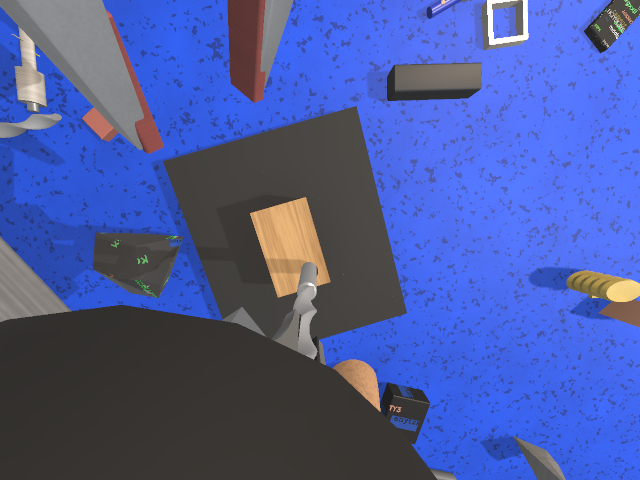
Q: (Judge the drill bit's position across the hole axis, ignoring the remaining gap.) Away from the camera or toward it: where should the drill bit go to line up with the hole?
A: Away from it
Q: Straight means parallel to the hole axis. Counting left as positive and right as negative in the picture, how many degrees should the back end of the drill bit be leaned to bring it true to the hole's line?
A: -2°
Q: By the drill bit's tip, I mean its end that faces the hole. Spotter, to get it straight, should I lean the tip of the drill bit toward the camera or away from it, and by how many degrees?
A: Away from the camera, 2°
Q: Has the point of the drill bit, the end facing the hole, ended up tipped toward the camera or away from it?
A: Toward the camera
